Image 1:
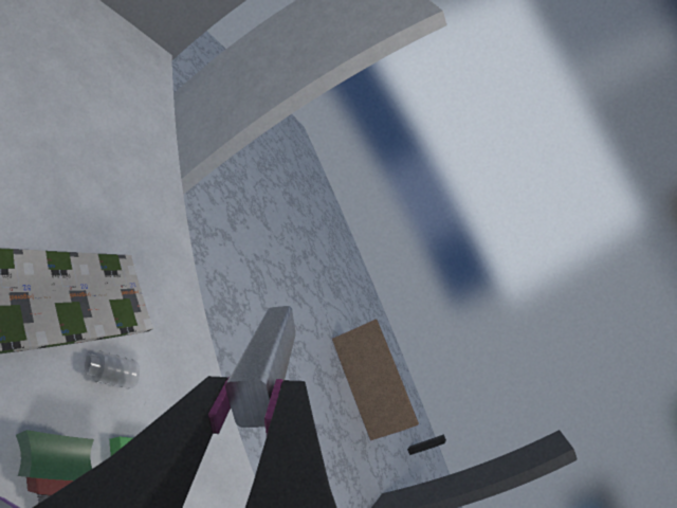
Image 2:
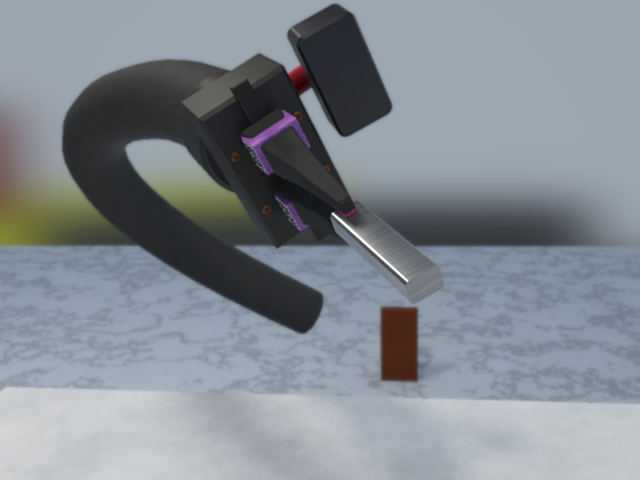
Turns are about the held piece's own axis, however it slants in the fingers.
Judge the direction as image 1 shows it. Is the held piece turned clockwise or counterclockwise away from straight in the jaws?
counterclockwise
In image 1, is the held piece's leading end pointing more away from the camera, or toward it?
away
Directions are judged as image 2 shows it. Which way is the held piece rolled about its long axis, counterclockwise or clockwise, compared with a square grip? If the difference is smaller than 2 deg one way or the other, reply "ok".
clockwise
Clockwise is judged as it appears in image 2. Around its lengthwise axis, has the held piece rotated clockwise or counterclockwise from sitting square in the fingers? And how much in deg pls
7 deg clockwise
